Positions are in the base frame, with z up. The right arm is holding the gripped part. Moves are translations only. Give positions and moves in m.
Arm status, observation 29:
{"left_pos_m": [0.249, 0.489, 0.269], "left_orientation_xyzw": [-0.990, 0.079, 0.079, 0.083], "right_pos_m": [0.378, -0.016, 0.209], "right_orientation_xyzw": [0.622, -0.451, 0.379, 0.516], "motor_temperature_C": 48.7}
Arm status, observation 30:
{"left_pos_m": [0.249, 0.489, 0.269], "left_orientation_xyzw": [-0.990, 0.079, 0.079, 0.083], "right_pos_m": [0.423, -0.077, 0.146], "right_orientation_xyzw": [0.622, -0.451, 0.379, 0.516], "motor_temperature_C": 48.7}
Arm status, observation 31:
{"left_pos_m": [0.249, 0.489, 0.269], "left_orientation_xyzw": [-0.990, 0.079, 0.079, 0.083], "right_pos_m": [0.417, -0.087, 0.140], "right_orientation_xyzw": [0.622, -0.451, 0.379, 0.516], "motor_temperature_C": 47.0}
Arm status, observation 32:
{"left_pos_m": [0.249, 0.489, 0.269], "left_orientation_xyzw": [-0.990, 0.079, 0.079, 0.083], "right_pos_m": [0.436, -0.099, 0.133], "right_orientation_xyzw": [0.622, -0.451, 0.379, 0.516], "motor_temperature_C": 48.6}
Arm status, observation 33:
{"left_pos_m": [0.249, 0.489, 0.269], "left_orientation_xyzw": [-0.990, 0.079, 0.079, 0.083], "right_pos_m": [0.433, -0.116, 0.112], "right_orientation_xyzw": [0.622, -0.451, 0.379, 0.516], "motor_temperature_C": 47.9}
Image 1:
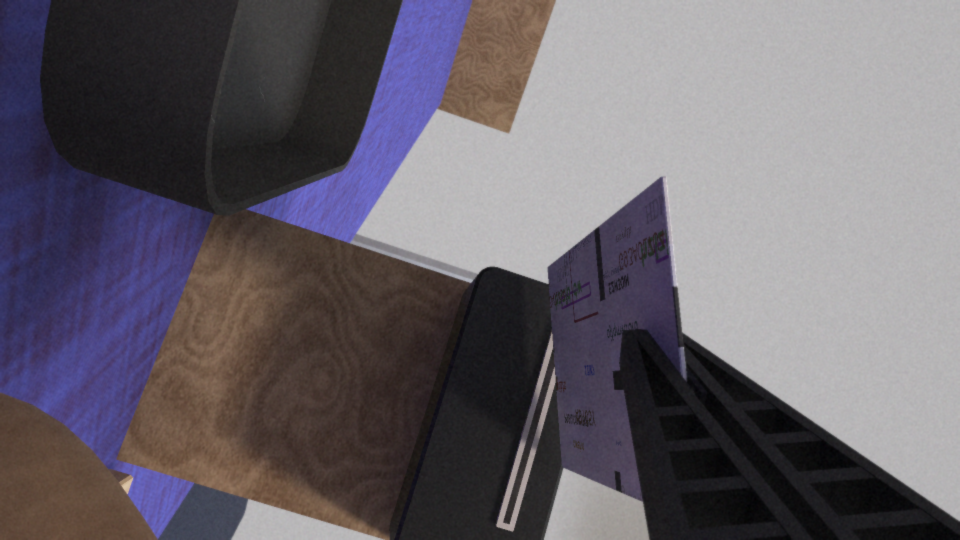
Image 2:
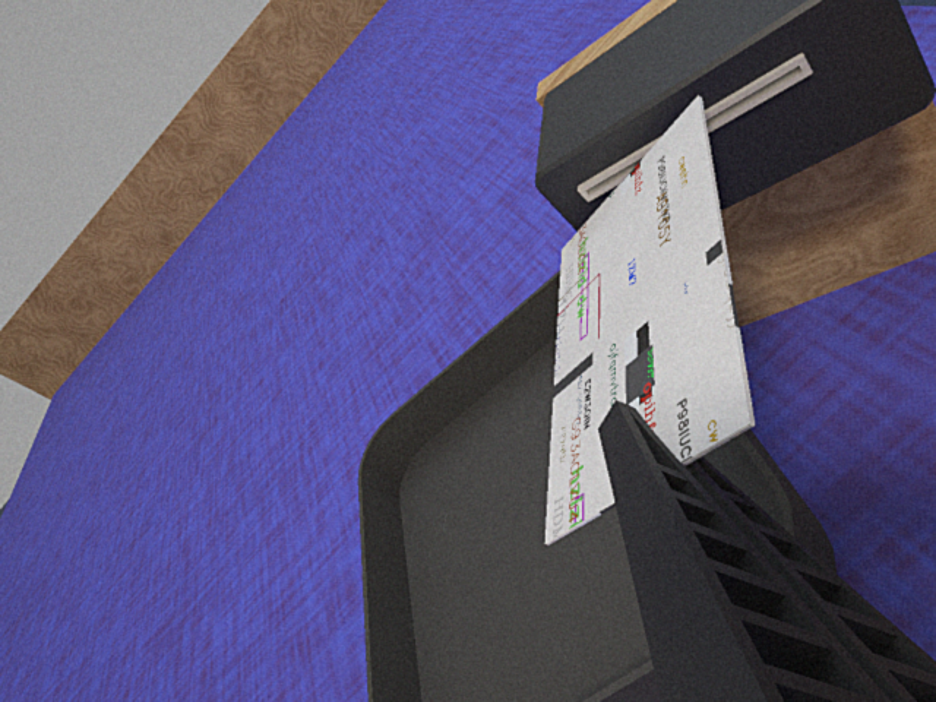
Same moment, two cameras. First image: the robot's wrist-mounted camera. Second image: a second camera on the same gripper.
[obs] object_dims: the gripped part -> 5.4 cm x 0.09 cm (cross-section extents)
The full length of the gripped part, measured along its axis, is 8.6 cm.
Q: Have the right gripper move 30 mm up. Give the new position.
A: [0.433, -0.116, 0.142]
